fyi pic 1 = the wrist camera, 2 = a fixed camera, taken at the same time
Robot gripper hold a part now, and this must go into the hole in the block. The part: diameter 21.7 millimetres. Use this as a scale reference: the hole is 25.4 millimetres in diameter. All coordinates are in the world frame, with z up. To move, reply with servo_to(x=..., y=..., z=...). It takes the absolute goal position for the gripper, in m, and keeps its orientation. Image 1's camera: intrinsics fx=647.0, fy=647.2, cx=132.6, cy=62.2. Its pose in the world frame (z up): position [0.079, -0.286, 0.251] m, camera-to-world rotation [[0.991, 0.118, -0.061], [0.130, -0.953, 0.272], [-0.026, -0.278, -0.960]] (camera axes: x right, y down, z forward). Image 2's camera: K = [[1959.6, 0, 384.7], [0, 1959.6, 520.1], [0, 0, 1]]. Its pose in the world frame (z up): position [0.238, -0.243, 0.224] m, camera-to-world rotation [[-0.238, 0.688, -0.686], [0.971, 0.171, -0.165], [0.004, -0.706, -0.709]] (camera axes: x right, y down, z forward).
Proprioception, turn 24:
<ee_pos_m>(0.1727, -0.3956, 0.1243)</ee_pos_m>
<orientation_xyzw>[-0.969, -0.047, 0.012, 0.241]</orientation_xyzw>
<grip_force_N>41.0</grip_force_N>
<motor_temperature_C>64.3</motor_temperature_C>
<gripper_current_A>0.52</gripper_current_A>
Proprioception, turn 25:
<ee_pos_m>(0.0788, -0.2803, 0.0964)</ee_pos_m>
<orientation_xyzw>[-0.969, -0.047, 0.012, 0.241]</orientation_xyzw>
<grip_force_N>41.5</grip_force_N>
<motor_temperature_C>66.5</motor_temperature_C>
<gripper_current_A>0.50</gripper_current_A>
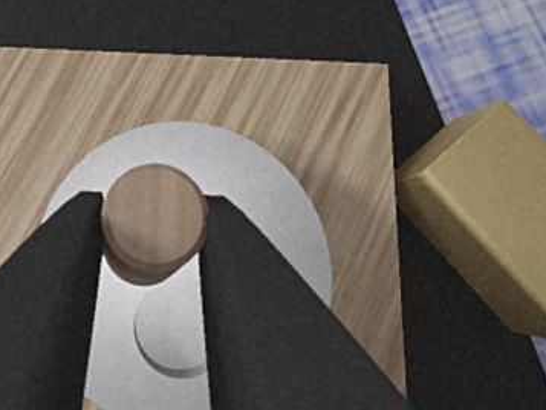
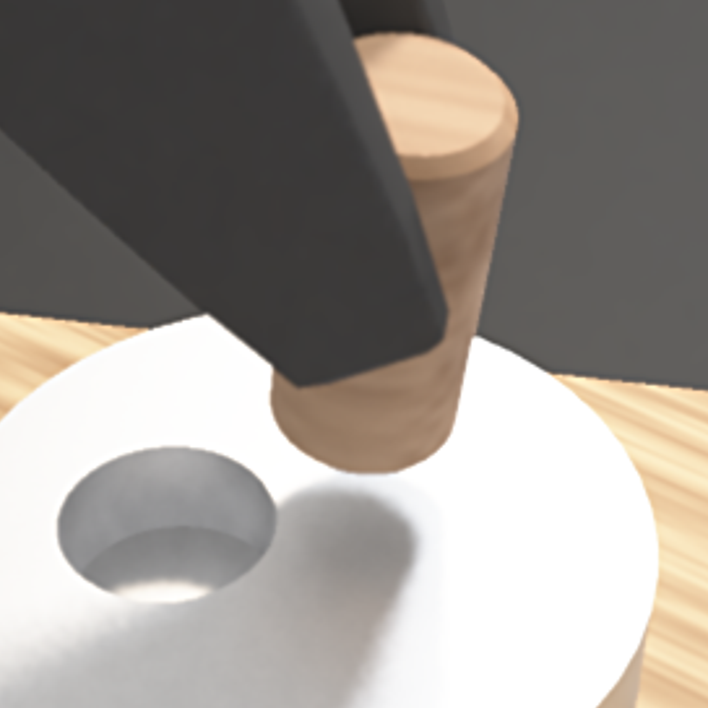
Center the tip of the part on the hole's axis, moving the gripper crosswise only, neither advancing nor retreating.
servo_to(x=0.0914, y=-0.3003, z=0.0964)
